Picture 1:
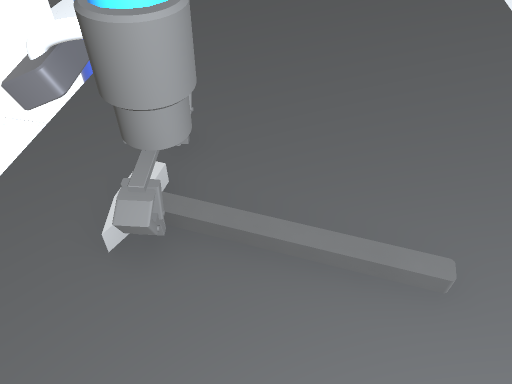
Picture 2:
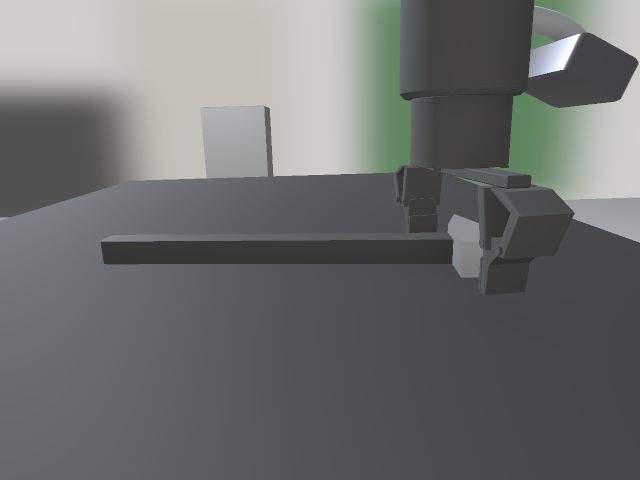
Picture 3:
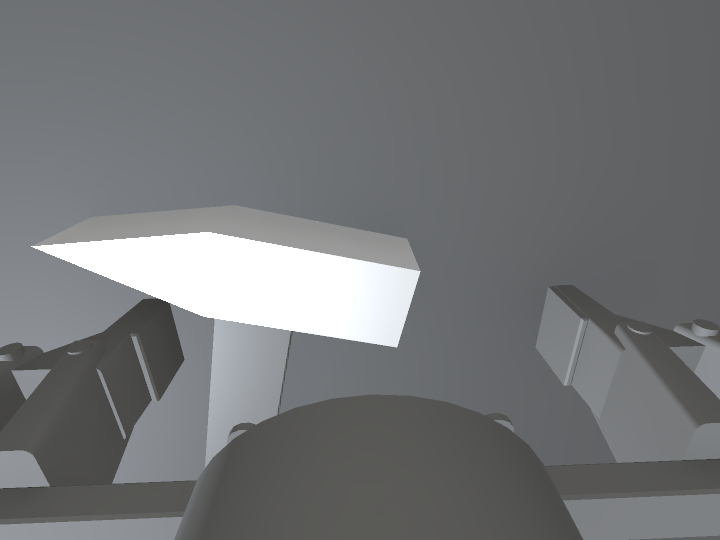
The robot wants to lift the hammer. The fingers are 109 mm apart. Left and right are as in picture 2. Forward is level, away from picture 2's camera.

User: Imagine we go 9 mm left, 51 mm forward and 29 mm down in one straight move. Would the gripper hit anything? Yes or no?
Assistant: Yes
